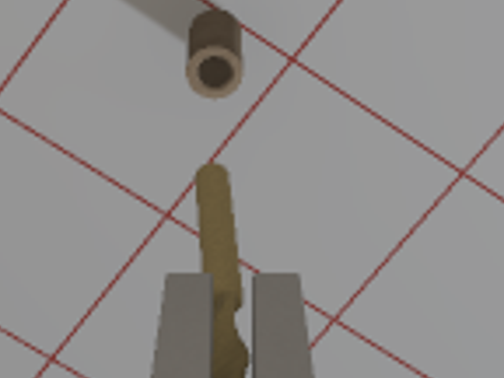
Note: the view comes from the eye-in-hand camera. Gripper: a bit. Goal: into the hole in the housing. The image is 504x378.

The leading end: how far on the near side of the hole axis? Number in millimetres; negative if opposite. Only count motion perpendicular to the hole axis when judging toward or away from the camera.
0

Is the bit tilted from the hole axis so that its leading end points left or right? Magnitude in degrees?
Left, 5°

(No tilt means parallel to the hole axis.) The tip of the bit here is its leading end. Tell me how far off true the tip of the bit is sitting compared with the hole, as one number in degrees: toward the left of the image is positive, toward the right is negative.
5°

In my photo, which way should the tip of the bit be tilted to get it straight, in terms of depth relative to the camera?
Away from the camera

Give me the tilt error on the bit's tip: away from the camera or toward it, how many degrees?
Toward the camera, 8°
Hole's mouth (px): (214, 73)
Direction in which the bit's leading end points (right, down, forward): [-0.08, -0.43, 0.90]
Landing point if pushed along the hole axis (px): (214, 72)
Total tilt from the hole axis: 9°
